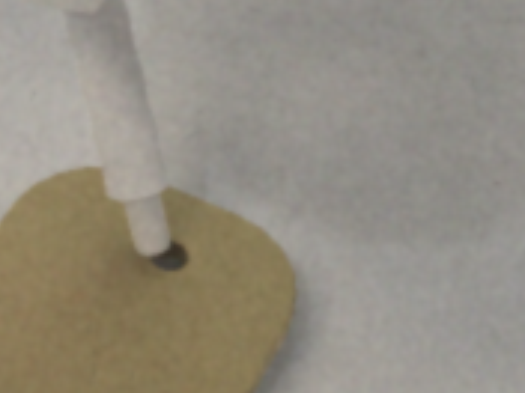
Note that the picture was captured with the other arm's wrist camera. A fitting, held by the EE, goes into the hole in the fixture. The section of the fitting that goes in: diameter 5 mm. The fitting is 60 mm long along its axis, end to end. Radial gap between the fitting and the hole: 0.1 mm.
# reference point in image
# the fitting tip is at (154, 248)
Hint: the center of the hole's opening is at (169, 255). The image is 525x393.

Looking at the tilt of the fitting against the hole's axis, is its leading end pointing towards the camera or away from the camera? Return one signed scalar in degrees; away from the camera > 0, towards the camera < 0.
-26
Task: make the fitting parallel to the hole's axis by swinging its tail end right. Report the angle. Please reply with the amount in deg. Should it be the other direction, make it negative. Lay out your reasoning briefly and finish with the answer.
Leading end at (154, 248)
30 mm back along its center line: (103, 46)
If it were straight, that would be at (168, 95)
The difference has a component of 71.9 px left
At about 7.59 px/mm, that's 71.9 / 7.59 = 9.5 mm
Its tail end leans asin(9.5 / 30) = 18° that way, so its leading end points right
=> 18
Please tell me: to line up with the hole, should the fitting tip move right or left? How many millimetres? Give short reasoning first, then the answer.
Leading end at (154, 248), hole at (169, 255)
Gap along the axis ≈ 1.2 mm
Pushed straight in, it lands at (153, 254)
Its miss has a component of 15.7 px left
Scale that way ≈ 7.25 px/mm
Offset = 15.7 / 7.25 = 2.2 mm
=> Right, 2.2 mm
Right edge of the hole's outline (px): (188, 257)
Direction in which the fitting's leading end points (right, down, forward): [0.24, 0.95, 0.20]
